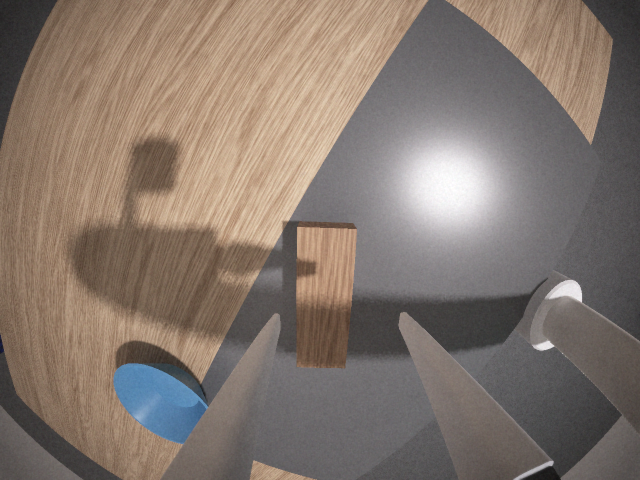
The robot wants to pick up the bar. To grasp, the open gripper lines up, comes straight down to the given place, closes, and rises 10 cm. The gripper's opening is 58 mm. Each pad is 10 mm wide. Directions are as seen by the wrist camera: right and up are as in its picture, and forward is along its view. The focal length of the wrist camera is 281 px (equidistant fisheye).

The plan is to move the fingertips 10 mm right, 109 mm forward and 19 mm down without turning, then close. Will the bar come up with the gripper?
No.

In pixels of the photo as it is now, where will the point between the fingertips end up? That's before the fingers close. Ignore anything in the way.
(343, 306)

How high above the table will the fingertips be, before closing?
0 mm

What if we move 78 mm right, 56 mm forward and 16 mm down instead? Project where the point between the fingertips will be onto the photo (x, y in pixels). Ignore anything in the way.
(441, 315)

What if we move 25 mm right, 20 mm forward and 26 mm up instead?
(384, 263)

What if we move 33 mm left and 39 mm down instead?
(274, 389)

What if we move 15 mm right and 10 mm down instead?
(370, 340)

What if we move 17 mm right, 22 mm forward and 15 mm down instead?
(366, 335)

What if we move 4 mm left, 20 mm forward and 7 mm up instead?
(331, 299)

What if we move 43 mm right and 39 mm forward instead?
(403, 301)

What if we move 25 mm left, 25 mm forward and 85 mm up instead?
(292, 159)
